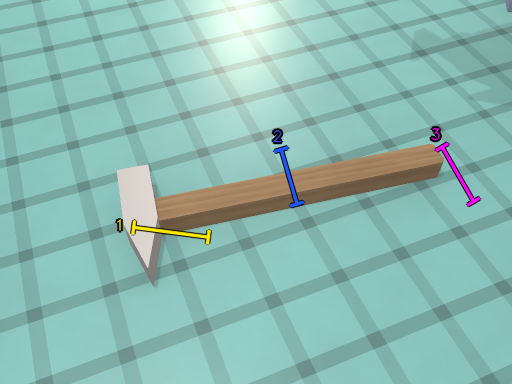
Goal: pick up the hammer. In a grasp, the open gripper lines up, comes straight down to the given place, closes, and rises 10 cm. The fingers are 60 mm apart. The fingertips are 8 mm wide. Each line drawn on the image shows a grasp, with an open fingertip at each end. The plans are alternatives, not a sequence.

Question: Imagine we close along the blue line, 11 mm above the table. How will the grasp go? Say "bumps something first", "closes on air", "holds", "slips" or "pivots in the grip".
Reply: pivots in the grip

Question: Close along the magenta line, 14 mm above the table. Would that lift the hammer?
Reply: No

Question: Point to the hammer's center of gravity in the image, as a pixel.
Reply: (164, 210)
